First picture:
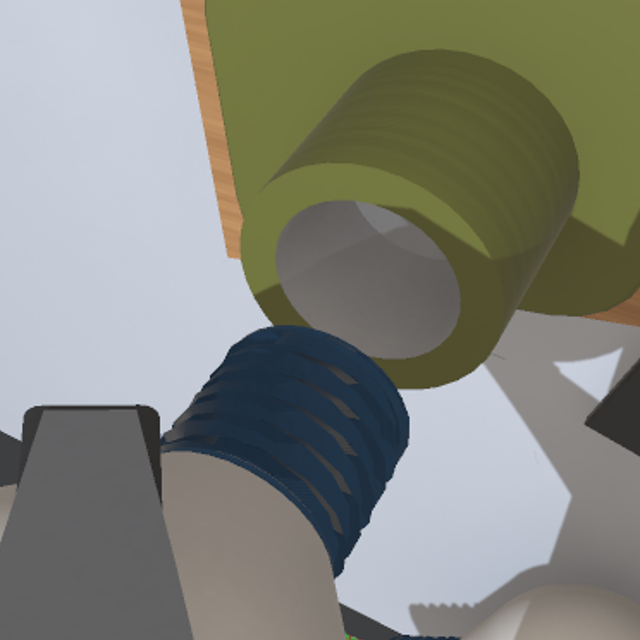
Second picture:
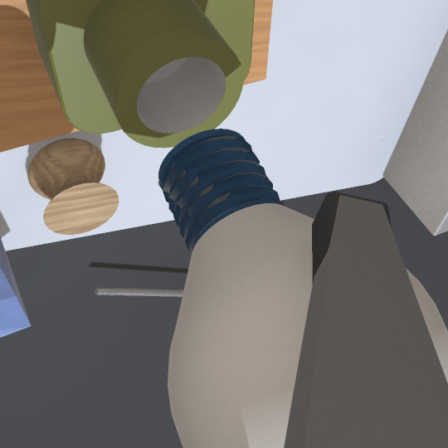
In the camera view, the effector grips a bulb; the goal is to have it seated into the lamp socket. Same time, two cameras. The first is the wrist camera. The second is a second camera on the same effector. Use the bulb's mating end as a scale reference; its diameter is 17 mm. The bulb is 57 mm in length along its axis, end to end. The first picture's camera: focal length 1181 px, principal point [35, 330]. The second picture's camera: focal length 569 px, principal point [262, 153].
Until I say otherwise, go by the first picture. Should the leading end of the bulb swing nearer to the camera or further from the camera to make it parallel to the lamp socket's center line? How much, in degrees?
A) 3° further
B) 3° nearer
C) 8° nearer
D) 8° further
B
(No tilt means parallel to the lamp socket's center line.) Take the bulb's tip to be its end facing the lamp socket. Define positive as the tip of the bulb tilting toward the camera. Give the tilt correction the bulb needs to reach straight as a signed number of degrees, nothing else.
3
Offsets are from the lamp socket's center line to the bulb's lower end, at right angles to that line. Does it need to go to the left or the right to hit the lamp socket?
left
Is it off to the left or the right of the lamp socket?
right
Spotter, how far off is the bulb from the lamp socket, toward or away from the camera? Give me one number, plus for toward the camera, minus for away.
+1.7 mm
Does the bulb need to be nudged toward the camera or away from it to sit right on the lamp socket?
Away from it
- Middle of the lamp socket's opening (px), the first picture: [363, 282]
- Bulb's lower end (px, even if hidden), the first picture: [315, 401]
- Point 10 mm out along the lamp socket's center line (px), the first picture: [318, 347]
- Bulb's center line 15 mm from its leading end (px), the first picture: [236, 521]
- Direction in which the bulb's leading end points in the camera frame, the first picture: [0.55, -0.57, 0.61]
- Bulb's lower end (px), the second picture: [203, 162]
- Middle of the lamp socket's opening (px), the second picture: [182, 96]
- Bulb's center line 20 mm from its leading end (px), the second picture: [251, 255]
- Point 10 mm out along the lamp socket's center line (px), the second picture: [203, 130]
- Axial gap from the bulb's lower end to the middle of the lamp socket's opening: 16.9 mm
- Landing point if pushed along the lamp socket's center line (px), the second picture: [167, 101]
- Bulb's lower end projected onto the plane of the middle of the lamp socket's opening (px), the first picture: [394, 285]
